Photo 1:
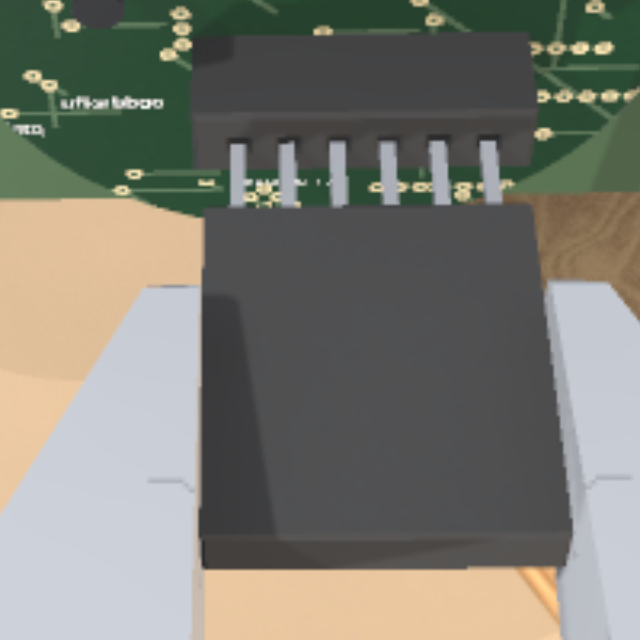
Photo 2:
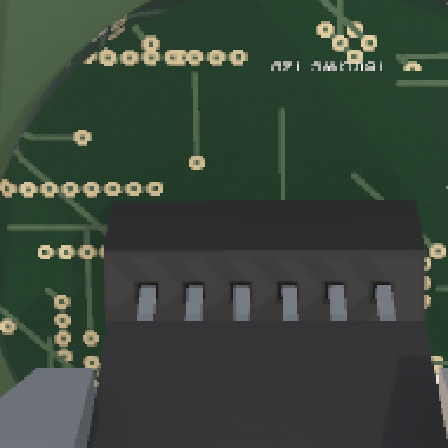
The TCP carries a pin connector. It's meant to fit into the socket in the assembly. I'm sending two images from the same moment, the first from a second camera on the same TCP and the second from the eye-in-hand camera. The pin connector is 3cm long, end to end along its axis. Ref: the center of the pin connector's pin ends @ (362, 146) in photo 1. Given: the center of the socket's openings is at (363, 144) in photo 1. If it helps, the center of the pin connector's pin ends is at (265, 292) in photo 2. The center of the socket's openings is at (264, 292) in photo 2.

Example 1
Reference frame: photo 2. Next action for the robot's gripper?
It's lined up and straight, so push it straight in.
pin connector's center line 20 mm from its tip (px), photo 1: (376, 401)
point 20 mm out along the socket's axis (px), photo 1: (377, 398)
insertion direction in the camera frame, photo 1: [0.01, -0.74, 0.67]
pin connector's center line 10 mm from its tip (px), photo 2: (266, 380)
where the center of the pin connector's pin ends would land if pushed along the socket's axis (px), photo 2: (265, 291)
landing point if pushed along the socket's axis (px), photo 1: (362, 145)
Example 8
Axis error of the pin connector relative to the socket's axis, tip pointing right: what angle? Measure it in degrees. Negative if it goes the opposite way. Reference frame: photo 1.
0
